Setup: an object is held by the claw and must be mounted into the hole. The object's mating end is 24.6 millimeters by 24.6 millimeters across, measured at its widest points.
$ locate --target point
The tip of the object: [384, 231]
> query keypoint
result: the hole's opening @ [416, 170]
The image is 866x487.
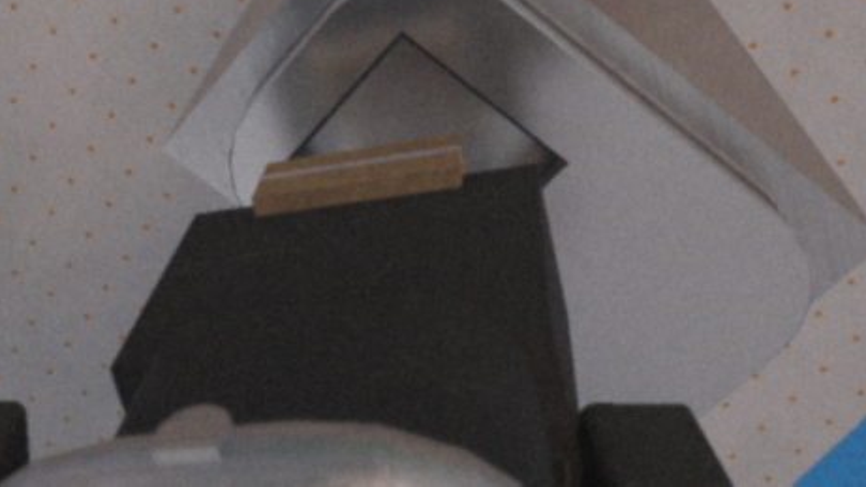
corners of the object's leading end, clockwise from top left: [275, 162], [456, 134], [494, 299], [319, 320]
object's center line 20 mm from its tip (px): [366, 325]
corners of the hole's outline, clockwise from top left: [402, 40], [559, 163], [429, 291], [279, 177]
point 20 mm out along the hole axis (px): [410, 248]
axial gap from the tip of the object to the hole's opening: 15 mm
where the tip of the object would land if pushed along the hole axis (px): [392, 172]
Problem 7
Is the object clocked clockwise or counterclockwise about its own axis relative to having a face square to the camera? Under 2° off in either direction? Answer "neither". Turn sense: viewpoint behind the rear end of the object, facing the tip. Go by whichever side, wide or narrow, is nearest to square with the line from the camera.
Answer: counterclockwise
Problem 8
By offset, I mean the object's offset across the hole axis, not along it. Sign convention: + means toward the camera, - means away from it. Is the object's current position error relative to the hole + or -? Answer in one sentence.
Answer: The error is -.
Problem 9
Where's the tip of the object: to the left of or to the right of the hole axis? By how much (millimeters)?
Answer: 3 mm left
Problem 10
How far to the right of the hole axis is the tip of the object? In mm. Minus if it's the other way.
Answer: -3
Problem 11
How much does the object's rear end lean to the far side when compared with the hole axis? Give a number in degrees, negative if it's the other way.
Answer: -1
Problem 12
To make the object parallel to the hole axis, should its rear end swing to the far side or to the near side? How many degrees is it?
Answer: 1° to the far side
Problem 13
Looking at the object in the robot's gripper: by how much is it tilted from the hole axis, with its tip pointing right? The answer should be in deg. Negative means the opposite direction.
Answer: 2
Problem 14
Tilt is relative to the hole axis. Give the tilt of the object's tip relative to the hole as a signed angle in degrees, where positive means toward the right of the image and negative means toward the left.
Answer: +2°
